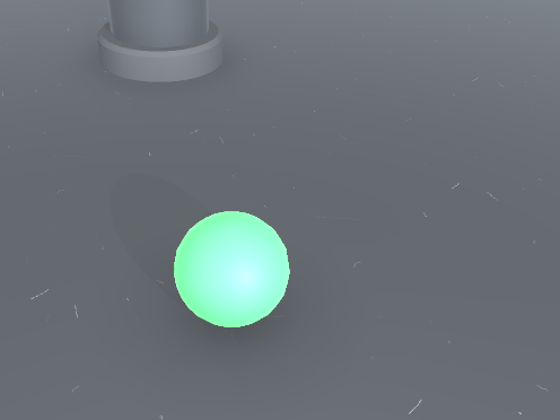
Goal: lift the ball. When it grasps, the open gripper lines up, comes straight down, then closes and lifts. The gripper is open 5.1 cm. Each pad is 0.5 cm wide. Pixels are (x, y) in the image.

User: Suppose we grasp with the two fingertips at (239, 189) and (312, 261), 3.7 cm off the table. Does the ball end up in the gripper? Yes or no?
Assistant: No
